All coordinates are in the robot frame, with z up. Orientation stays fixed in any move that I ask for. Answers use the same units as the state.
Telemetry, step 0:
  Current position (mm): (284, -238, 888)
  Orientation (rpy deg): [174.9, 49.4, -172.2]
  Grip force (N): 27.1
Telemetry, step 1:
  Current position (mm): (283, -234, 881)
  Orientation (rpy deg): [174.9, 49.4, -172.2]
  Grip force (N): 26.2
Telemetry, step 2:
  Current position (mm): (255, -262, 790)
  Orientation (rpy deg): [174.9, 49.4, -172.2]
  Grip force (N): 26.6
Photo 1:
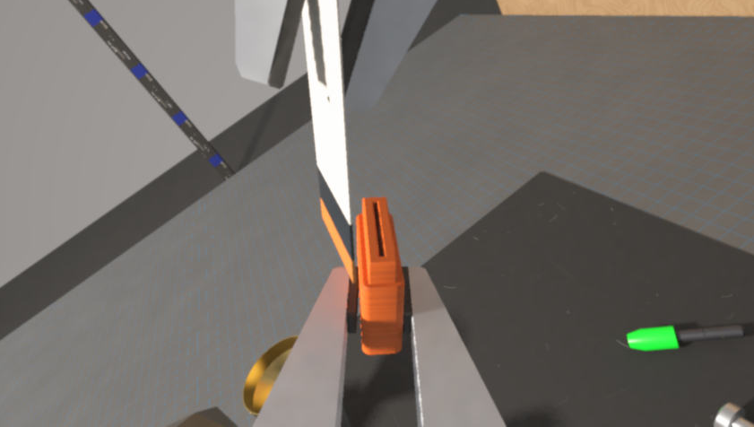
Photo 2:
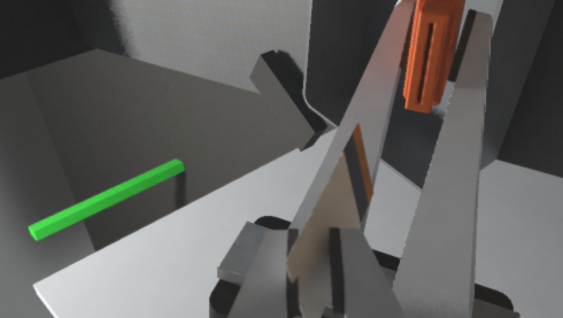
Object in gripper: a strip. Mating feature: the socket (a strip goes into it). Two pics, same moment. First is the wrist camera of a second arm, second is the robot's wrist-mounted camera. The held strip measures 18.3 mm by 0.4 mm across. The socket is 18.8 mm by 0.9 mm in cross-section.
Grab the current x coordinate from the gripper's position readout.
255 mm

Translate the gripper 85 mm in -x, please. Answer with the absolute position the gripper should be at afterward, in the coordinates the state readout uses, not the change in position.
(170, -262, 790)
